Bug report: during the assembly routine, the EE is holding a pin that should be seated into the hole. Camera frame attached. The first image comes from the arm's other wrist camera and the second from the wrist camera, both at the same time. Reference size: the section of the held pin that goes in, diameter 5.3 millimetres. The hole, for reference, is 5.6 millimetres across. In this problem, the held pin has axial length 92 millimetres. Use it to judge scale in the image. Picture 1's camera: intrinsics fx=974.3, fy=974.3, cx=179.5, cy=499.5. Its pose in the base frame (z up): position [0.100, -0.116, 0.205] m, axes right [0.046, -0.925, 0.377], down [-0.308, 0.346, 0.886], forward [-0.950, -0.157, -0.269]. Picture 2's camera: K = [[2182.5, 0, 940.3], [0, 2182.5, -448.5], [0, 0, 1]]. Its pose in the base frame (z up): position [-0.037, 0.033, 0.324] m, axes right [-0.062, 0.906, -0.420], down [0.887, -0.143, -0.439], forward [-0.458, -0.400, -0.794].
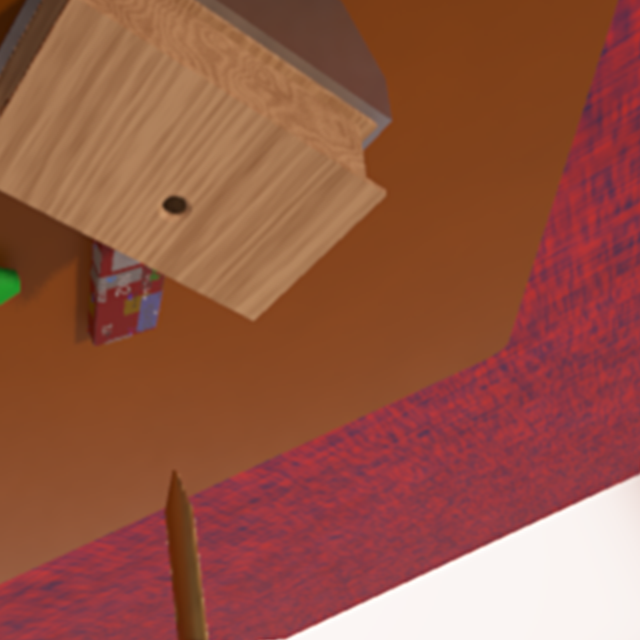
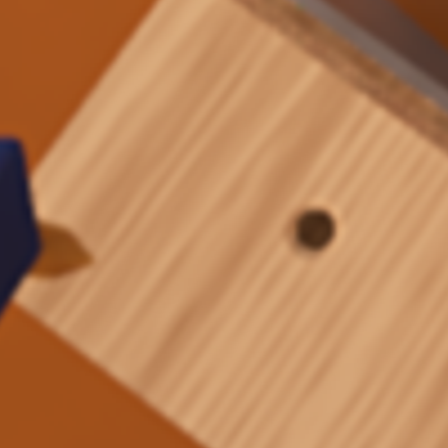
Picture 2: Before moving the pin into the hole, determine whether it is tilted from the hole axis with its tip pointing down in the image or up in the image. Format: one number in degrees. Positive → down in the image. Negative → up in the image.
13.8
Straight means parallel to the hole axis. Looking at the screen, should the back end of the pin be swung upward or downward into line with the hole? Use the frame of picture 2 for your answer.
downward
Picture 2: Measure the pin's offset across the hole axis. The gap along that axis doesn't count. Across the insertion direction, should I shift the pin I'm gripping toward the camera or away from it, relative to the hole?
I should shift it toward the camera.
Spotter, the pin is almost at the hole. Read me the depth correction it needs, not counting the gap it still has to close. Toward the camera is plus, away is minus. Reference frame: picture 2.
+0.8 mm
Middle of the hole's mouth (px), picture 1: (174, 208)
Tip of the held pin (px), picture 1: (174, 471)
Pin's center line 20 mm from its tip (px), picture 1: (185, 574)
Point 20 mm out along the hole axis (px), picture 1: (171, 272)
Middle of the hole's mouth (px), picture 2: (313, 229)
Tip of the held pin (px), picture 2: (92, 261)
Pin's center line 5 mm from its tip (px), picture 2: (67, 256)
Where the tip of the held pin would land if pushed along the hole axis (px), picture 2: (300, 201)
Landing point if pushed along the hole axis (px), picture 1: (183, 221)
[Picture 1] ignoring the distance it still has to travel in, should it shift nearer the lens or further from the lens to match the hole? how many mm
nearer the lens, 3.5 mm
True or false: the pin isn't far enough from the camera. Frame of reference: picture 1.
False
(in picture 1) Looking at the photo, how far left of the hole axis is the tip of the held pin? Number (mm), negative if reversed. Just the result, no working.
-2.1
